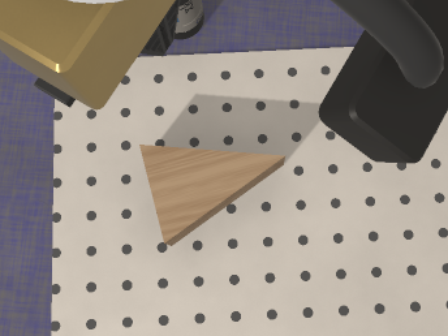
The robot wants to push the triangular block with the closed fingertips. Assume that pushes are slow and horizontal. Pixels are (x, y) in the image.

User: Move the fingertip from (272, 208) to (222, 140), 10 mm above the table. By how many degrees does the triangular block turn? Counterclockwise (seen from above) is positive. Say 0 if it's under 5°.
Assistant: 49
